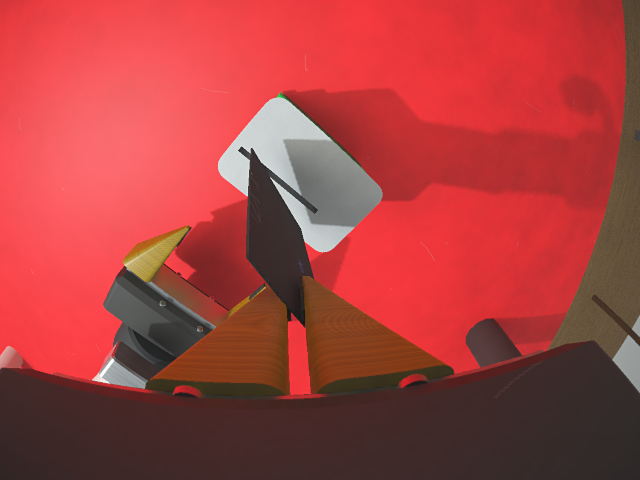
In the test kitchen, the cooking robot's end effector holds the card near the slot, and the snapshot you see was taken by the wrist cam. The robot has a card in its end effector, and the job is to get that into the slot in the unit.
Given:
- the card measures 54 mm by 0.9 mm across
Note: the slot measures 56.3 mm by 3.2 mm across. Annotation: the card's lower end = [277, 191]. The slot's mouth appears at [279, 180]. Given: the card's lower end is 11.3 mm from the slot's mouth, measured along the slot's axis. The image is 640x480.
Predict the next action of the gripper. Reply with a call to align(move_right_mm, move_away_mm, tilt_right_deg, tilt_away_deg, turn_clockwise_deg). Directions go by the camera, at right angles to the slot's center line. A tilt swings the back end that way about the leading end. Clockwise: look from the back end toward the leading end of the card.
align(0.1, -2.6, -7, -7, -21)

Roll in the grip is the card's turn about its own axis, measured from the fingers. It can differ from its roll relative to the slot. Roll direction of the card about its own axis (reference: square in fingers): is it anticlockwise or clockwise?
anticlockwise
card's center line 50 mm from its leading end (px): [286, 247]
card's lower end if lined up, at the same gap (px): [278, 186]
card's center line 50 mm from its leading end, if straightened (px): [272, 231]
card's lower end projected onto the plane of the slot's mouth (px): [278, 185]
